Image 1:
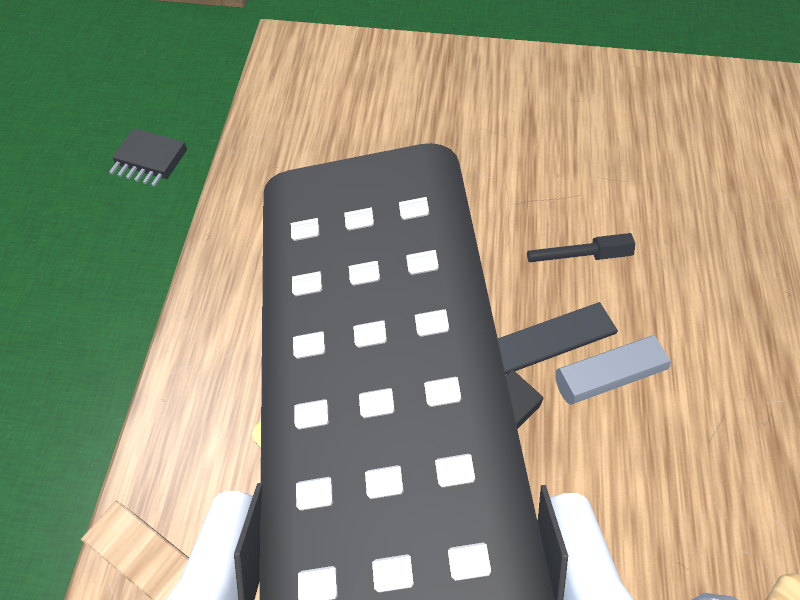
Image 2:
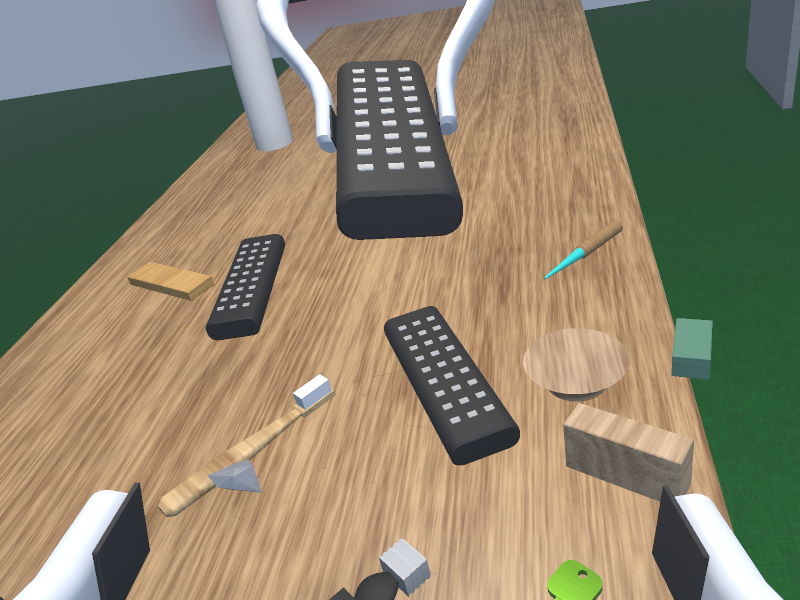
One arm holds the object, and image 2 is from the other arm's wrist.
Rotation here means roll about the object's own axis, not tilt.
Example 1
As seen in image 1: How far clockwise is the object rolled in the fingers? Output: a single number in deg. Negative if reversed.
-10
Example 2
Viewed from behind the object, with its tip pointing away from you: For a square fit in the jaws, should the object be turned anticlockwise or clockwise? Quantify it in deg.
clockwise, 10°
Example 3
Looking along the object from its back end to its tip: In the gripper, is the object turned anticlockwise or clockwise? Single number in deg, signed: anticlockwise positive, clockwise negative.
10
